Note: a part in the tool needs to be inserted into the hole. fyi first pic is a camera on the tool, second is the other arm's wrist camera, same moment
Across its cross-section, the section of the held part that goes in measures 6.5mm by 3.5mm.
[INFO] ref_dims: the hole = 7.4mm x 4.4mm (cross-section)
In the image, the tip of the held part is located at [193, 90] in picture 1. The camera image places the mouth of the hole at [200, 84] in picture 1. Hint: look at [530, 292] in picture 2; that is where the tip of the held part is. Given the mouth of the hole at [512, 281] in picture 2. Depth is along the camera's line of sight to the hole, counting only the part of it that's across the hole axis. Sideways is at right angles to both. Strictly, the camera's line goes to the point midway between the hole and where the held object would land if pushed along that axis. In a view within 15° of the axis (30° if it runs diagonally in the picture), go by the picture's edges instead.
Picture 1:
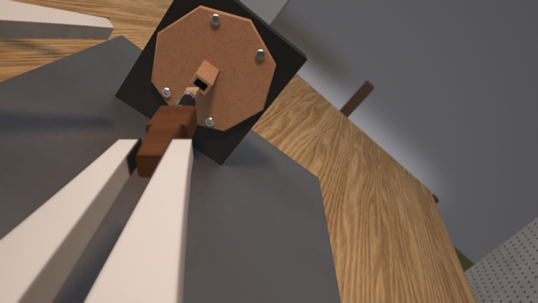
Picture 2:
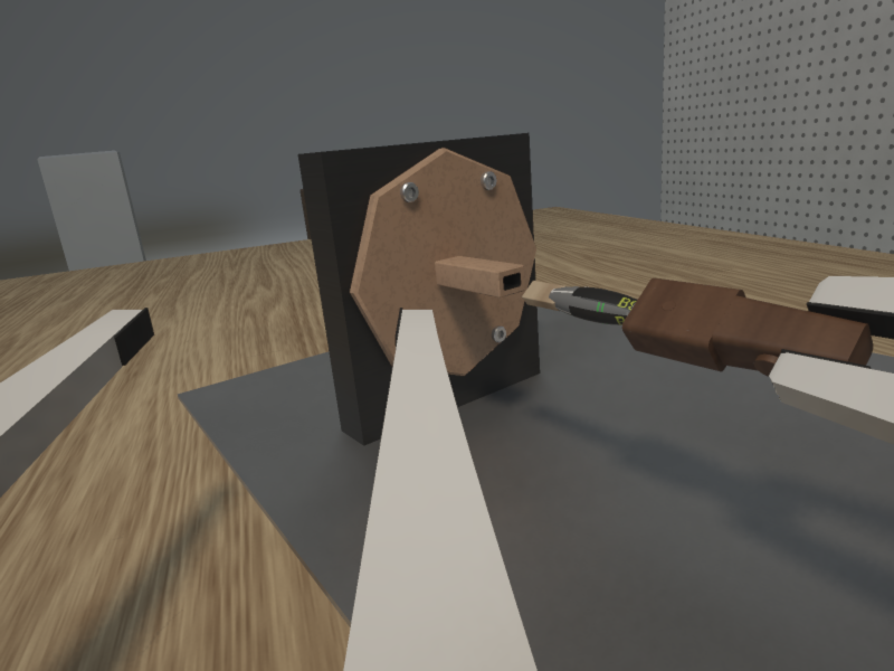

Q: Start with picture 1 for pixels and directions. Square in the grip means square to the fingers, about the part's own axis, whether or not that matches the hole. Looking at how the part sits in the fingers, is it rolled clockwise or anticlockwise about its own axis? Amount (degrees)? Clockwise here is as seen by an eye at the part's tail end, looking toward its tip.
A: 0.0 deg

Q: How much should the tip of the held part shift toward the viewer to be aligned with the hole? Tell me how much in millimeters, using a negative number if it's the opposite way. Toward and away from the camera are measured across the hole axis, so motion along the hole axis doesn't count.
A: 1.6

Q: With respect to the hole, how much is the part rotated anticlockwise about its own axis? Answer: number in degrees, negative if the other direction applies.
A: 37.6

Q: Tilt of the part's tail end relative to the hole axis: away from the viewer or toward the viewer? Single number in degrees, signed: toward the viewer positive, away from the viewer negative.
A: -0.1

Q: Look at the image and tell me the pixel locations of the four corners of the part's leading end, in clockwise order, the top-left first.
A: [187, 87], [199, 87], [199, 93], [187, 93]

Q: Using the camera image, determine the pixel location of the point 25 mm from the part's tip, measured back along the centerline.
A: [184, 106]

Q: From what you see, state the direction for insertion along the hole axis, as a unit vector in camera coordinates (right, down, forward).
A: [0.00, -0.46, 0.89]

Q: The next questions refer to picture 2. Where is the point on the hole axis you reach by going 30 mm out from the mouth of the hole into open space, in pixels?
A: [590, 295]

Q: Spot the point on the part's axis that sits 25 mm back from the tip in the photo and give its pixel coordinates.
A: [599, 305]

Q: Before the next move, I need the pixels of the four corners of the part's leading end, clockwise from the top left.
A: [533, 280], [538, 287], [527, 304], [521, 297]

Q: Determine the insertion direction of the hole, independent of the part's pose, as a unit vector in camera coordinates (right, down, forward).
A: [-0.61, -0.19, 0.77]

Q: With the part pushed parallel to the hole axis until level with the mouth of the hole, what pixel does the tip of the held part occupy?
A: [508, 288]

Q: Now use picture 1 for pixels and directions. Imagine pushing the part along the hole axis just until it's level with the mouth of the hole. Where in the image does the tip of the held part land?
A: [196, 85]
